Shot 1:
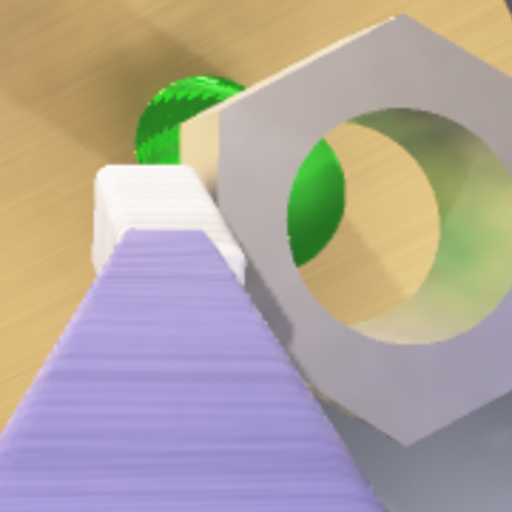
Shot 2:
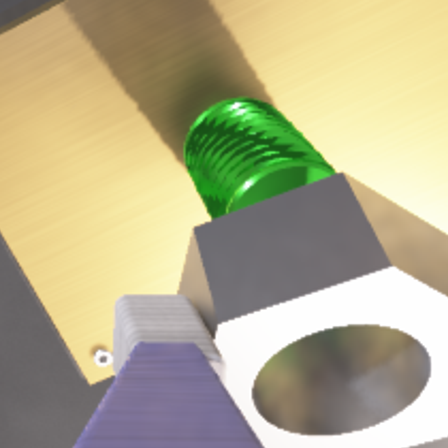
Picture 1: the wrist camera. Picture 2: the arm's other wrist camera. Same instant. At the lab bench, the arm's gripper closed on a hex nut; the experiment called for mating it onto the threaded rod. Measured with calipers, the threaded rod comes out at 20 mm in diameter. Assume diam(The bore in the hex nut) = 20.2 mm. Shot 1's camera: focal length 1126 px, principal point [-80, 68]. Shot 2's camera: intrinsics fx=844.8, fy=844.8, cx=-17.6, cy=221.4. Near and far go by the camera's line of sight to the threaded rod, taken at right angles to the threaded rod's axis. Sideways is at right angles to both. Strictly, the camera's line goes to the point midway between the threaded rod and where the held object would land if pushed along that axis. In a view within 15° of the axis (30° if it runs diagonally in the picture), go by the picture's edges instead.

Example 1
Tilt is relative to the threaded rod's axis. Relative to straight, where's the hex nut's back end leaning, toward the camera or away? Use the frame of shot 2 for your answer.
It's leaning away from the camera.
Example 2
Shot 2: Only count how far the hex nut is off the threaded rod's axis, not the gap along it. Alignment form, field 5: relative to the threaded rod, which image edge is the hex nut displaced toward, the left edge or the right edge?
Left edge
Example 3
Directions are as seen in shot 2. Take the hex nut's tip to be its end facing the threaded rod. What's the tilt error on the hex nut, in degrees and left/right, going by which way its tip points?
9° right
